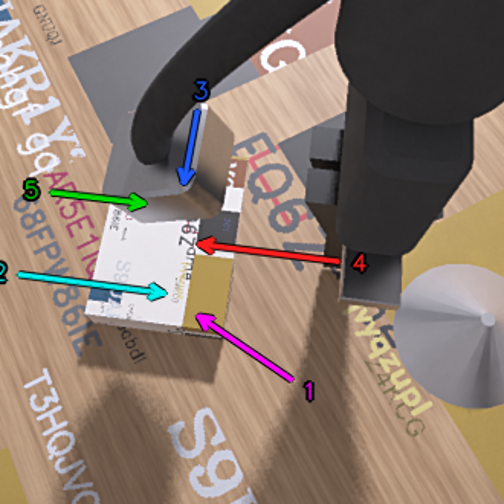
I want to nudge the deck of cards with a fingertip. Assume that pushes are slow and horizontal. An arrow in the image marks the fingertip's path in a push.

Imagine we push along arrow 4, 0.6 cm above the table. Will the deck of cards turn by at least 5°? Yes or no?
No
